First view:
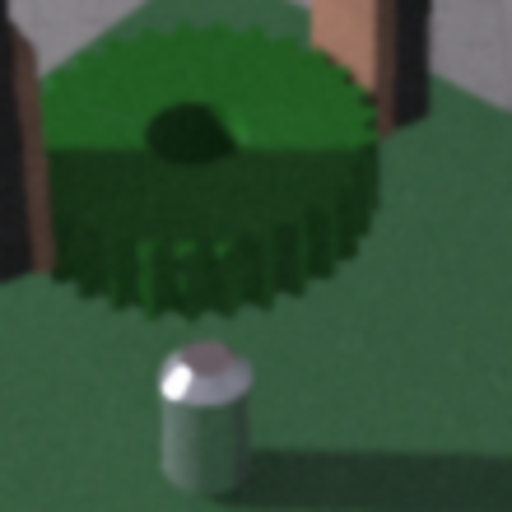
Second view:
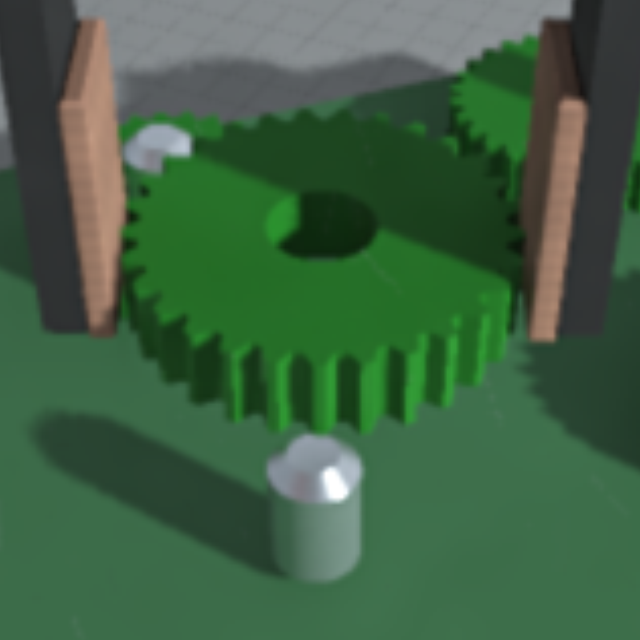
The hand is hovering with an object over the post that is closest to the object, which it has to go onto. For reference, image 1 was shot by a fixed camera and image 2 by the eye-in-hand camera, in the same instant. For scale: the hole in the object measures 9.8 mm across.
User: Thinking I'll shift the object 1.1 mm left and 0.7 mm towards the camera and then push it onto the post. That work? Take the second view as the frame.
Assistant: Yes. It's already straight, so go ahead.
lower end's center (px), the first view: (198, 204)
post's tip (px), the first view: (206, 359)
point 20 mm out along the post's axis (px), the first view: (204, 198)
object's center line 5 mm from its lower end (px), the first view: (196, 161)
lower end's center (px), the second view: (322, 294)
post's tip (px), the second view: (313, 453)
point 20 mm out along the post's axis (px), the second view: (310, 301)
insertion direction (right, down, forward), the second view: [0.03, 0.75, 0.66]
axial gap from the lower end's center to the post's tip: 20.2 mm
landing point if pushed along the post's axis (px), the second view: (324, 448)
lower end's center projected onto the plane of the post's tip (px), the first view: (200, 366)
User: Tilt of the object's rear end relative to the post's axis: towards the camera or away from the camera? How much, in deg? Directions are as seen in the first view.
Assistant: away, 1°
